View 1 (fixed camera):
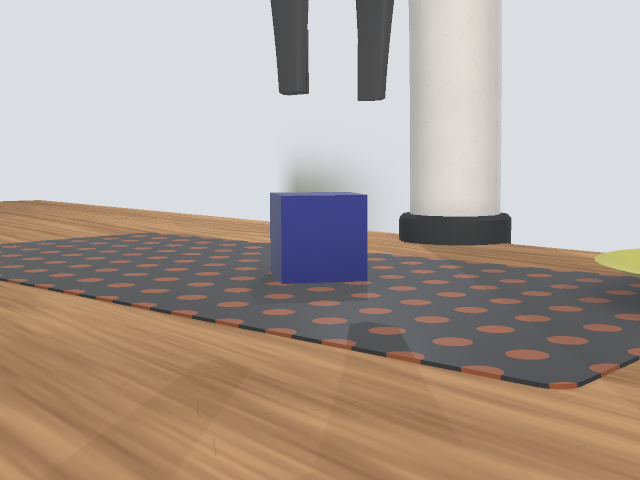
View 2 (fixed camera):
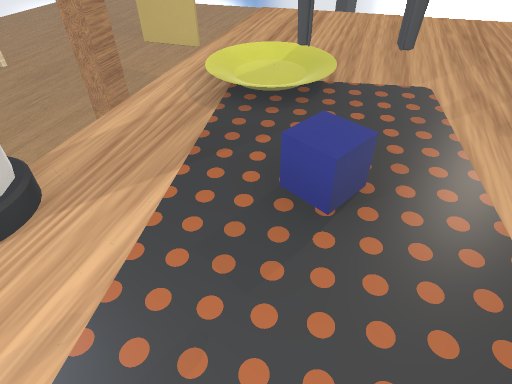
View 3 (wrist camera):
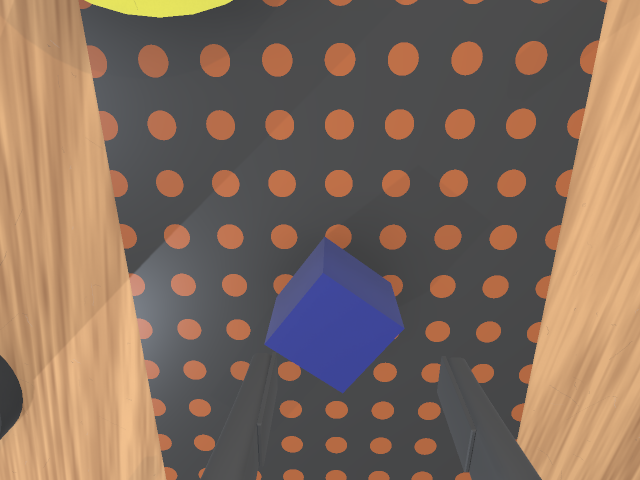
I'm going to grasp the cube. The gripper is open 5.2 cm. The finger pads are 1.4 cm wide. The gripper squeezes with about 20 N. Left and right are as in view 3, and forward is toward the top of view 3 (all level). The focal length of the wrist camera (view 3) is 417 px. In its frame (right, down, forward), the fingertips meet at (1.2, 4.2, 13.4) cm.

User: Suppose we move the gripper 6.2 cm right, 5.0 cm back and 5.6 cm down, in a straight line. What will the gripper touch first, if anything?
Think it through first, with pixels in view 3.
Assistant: Path of the gripper's tip: (357, 371) to (476, 385)
Height above the table: 9.5 cm to 3.9 cm
Nothing is in the way.
Answer: Nothing

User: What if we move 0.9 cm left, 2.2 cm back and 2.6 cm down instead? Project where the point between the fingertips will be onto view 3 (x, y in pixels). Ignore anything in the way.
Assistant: (330, 375)

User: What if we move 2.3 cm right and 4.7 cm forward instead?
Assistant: (446, 234)
